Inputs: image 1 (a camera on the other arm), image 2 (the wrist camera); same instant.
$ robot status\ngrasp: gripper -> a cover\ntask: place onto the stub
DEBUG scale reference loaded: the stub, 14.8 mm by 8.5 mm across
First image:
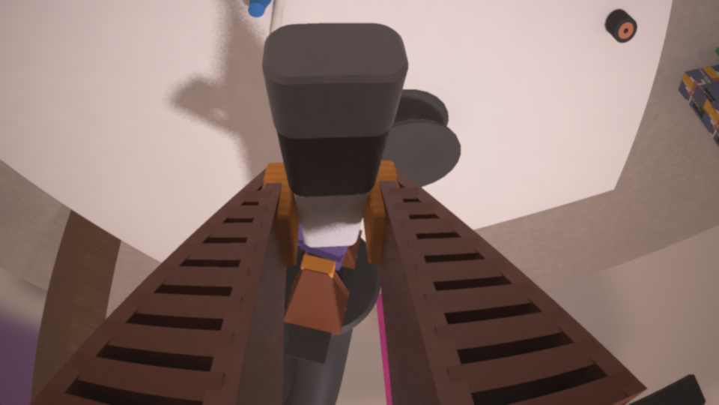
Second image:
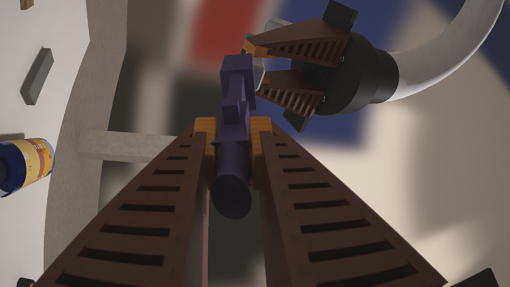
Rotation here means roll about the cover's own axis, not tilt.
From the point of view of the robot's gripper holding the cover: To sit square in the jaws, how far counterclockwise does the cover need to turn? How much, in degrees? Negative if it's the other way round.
-7
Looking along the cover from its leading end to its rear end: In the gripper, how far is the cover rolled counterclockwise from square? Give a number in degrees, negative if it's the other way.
-7
